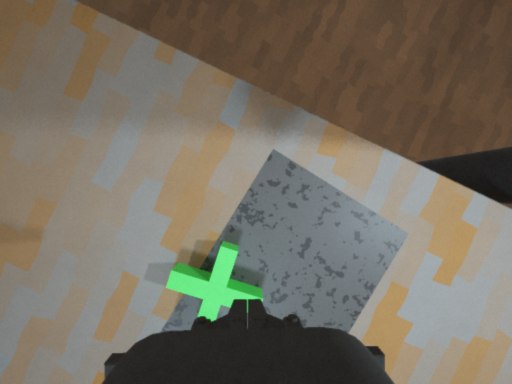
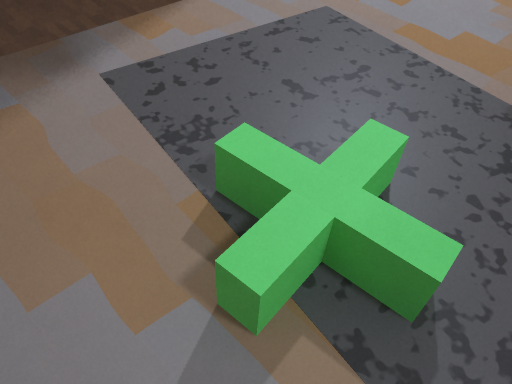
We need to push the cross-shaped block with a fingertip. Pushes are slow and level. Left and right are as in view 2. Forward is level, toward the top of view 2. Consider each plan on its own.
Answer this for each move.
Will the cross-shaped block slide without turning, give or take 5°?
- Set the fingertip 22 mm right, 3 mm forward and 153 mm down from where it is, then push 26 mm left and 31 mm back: No.
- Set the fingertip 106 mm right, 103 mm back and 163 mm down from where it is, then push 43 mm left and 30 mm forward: Yes.
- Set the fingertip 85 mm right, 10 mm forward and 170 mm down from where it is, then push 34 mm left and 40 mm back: Yes.
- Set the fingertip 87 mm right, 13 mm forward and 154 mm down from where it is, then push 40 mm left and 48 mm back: Yes.
